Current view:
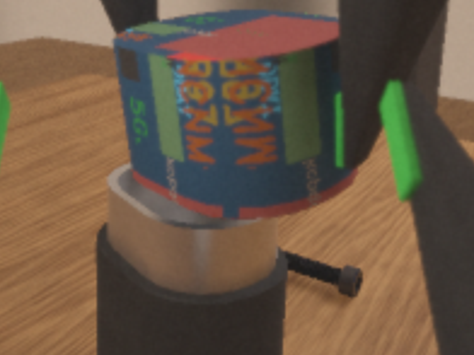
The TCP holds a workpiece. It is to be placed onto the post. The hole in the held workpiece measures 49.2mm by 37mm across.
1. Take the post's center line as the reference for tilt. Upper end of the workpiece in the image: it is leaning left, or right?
left
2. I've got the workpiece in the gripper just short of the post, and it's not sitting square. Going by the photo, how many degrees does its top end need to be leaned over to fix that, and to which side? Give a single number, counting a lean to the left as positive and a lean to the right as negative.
-8°
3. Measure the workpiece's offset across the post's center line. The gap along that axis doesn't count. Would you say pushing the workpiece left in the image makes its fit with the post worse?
No
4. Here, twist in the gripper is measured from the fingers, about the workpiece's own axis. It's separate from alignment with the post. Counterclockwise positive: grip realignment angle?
+7°
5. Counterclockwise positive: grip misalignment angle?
-7°
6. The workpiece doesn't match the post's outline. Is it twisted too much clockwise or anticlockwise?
anticlockwise
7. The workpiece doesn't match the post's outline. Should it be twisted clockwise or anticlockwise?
clockwise
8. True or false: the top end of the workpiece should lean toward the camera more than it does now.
False
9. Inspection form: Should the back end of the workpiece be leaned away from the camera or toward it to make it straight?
The back end should be leaned 3° away from the camera.
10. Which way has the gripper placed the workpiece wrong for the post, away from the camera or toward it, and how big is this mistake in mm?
Toward the camera, 14.8 mm.
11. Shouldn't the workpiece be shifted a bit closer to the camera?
No
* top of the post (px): x=190, y=188
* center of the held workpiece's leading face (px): x=239, y=166
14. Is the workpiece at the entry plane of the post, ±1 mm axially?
no
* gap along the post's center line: 11.8 mm
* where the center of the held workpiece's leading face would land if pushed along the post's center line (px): x=237, y=214
